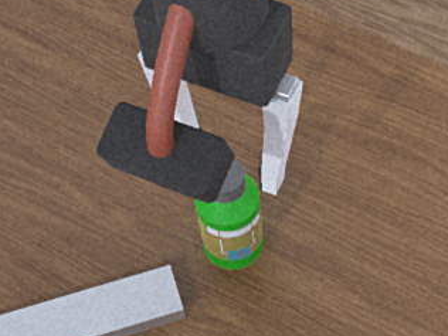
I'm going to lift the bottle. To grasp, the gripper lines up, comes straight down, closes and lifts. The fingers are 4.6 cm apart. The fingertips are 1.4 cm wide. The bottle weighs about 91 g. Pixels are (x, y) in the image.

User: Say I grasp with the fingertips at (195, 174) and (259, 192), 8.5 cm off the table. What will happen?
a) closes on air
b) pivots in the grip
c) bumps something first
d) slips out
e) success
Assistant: e
